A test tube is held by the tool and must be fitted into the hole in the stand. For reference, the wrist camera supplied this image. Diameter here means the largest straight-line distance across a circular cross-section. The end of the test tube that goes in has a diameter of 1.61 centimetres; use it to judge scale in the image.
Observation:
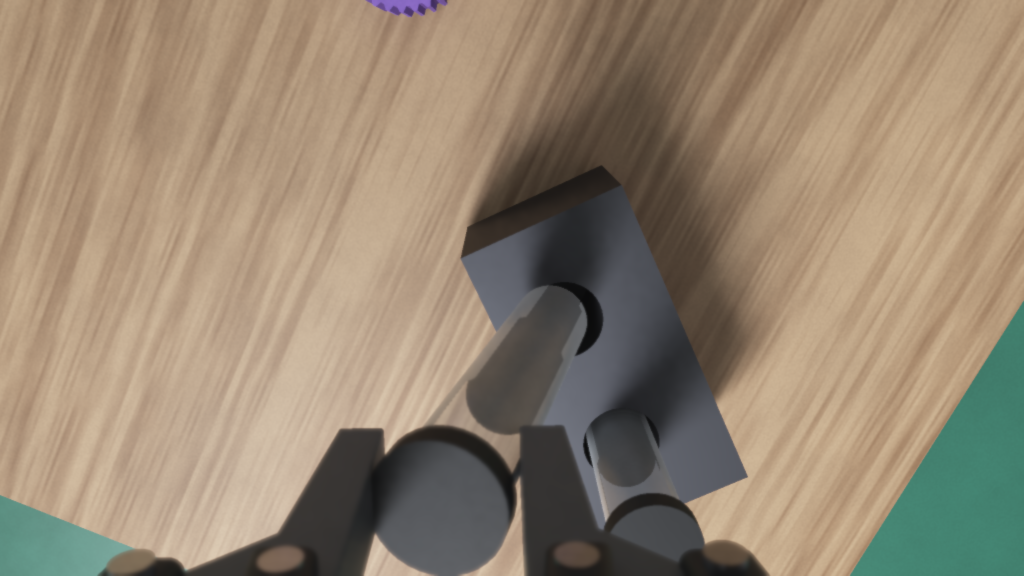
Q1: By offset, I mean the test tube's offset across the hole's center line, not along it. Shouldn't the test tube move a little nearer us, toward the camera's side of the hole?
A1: No
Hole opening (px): [563, 320]
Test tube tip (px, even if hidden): [552, 318]
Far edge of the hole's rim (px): [571, 357]
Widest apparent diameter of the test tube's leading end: 64 px
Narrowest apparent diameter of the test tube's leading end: 60 px
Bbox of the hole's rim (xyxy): [524, 282, 603, 358]
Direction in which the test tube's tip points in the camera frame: [0.22, -0.24, 0.95]
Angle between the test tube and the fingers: 13 degrees
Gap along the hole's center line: 10 mm
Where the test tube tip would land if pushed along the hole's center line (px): [549, 306]
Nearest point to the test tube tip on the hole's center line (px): [566, 333]
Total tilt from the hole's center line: 13 degrees
